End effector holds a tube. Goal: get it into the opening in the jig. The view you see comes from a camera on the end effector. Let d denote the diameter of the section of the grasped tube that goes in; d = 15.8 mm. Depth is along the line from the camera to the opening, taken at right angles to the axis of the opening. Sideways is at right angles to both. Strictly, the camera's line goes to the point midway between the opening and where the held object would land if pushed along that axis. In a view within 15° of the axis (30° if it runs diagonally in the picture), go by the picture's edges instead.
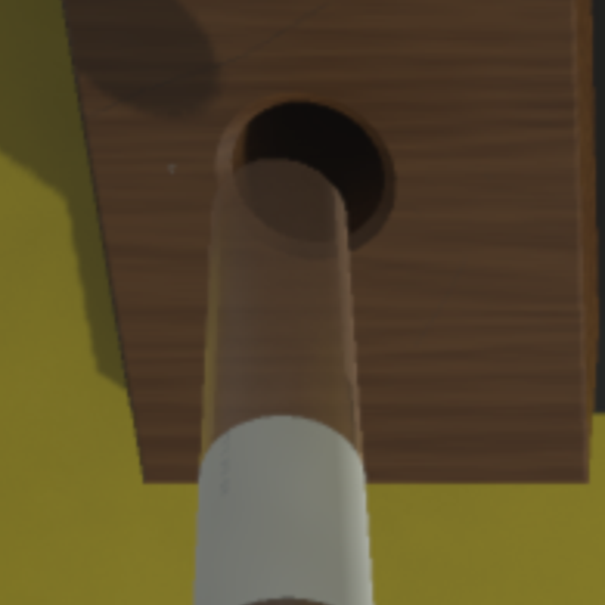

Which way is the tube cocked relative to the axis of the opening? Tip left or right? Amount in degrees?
Left, 11 deg
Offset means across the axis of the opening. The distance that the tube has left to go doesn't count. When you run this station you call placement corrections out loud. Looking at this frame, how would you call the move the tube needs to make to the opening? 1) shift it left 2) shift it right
2
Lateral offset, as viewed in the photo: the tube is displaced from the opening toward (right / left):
Left
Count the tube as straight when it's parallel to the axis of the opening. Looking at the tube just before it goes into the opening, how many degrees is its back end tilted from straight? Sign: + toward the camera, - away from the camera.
-2°
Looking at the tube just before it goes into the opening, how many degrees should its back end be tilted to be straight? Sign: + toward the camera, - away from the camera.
+2°
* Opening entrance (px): [306, 177]
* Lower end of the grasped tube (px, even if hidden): [279, 213]
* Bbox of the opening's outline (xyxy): [229, 105, 382, 246]
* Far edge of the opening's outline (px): [279, 239]
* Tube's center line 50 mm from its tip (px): [282, 445]
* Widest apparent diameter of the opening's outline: 158 px
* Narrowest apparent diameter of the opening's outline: 136 px
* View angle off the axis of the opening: 23 deg
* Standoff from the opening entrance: 12.9 mm
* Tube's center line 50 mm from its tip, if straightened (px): [194, 401]
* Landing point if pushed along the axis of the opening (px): [296, 175]
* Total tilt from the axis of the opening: 11 deg
